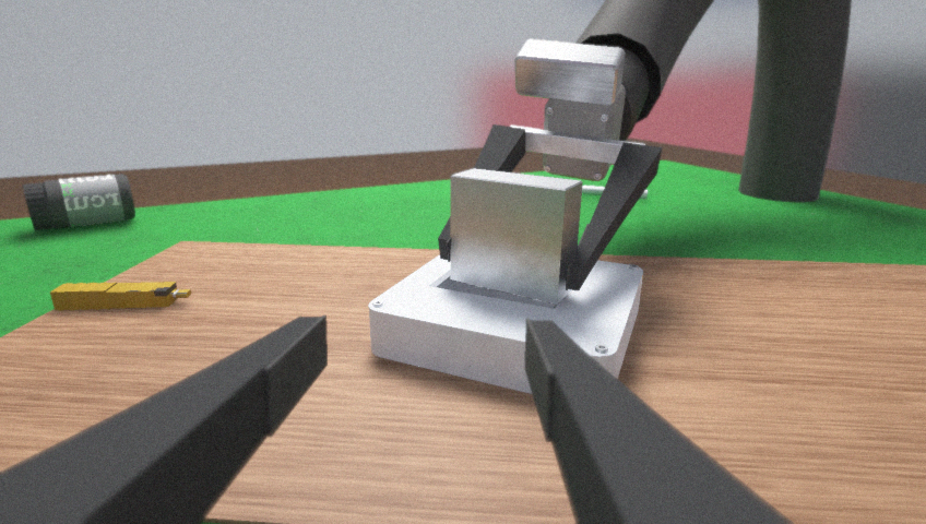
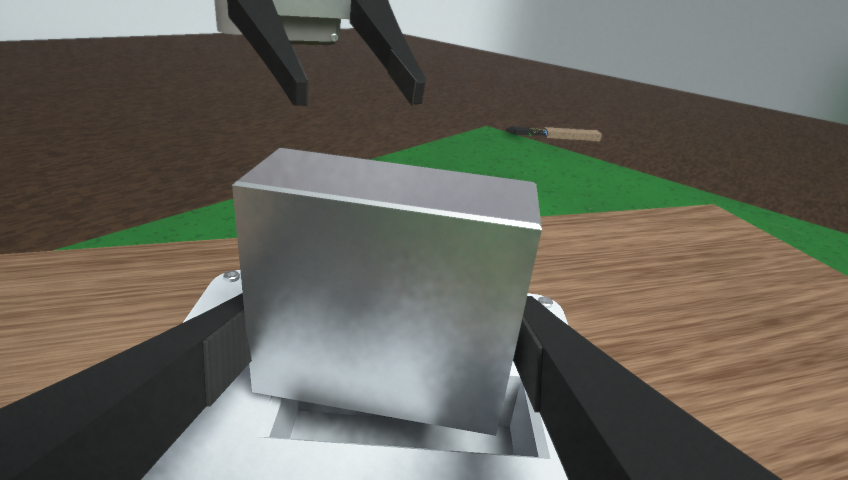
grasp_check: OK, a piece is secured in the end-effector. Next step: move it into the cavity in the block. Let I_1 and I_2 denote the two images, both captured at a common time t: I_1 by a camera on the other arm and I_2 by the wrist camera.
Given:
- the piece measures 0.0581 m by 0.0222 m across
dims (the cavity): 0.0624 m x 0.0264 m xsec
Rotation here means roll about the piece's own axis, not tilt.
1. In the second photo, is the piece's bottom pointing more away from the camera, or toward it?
Away
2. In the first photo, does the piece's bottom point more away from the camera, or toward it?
Away
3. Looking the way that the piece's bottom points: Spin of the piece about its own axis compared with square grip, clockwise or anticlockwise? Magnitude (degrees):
Clockwise, 7 degrees
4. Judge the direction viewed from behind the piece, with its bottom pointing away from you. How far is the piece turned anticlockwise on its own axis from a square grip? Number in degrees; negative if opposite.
-7
